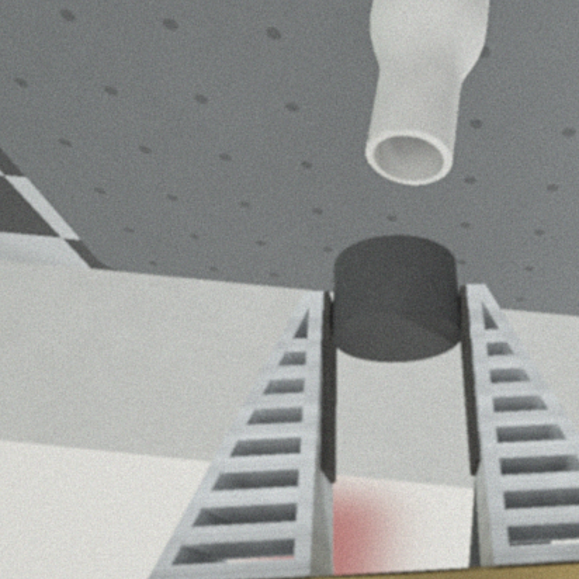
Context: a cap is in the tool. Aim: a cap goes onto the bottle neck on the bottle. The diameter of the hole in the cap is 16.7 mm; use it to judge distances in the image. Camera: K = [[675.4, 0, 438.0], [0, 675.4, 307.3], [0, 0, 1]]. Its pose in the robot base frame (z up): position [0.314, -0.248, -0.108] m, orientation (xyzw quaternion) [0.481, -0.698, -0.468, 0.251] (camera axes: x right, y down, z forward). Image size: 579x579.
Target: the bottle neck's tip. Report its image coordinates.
[408, 159]
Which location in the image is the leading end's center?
[395, 266]
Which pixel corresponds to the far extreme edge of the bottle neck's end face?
[405, 184]
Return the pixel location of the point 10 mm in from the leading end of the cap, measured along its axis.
[397, 320]
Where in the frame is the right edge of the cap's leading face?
[455, 267]
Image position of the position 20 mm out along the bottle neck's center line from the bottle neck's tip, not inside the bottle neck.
[394, 255]
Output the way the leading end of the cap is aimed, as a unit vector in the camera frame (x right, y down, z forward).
[-0.06, -0.90, 0.43]
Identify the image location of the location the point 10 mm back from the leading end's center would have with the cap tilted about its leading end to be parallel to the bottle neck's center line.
[387, 319]
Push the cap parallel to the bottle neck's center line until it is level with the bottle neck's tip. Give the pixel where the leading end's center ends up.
[409, 166]
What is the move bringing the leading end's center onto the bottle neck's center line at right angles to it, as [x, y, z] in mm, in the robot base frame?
[2.0, -0.8, 0.0]
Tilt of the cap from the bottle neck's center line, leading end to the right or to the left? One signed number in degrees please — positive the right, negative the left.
-8.9
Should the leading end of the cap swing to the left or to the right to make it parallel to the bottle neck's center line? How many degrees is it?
right, 8.9 degrees
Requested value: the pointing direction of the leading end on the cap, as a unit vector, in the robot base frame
[0.07, 0.14, -0.99]
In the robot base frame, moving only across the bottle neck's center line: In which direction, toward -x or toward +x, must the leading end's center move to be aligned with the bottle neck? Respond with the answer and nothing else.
+x
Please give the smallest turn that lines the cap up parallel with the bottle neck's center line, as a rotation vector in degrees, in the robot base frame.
[-8, 4, 0]
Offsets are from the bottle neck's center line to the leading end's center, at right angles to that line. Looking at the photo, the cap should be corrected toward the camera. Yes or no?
Yes
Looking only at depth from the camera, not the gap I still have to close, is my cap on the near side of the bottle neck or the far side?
It's on the far side.
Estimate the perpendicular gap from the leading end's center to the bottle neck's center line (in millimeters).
2.1 mm
